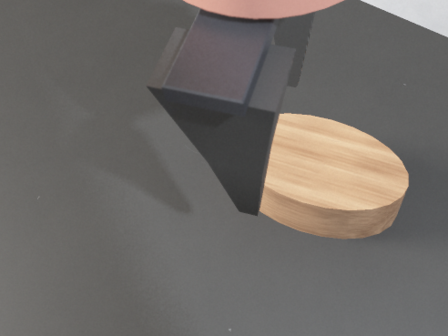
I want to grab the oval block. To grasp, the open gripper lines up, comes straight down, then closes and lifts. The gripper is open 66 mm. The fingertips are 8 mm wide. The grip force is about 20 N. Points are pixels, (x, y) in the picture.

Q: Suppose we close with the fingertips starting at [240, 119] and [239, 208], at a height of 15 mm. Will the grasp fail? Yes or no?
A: Yes
